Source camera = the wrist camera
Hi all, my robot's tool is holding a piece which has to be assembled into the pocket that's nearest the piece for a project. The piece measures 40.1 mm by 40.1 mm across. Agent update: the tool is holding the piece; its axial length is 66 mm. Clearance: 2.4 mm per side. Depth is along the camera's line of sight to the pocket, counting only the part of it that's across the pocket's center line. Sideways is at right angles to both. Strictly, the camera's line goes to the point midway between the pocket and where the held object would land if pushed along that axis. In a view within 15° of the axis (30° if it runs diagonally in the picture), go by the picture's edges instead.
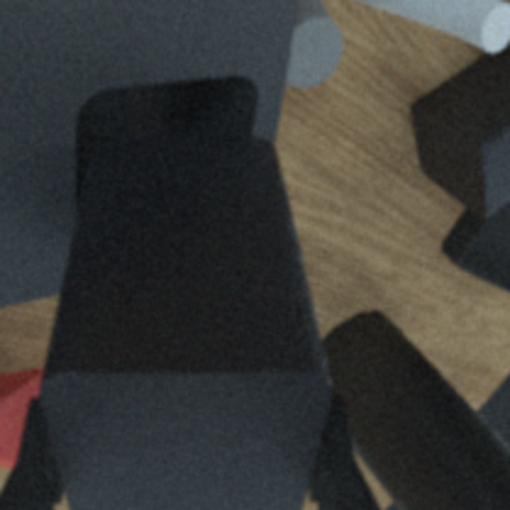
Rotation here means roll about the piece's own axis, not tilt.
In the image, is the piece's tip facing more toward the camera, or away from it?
Away
